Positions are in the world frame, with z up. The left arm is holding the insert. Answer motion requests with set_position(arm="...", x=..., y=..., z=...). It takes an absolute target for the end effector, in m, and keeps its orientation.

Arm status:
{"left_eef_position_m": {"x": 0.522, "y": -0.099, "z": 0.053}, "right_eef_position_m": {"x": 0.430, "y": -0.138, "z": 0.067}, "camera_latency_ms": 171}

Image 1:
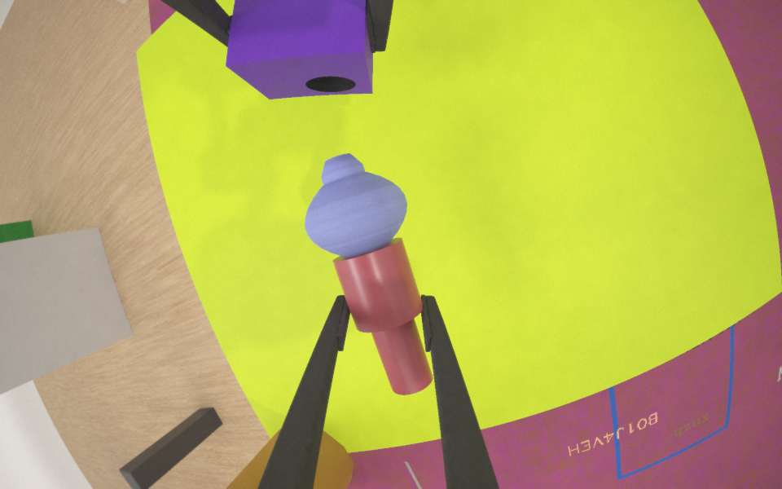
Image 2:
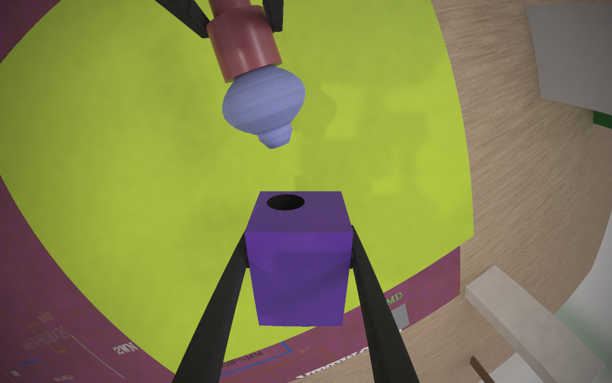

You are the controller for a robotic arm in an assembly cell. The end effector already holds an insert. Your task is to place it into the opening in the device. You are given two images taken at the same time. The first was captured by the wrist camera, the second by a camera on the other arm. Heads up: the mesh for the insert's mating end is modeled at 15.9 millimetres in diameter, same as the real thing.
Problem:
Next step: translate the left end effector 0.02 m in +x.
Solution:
set_position(arm="left", x=0.542, y=-0.099, z=0.053)

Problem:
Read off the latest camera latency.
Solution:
171 ms
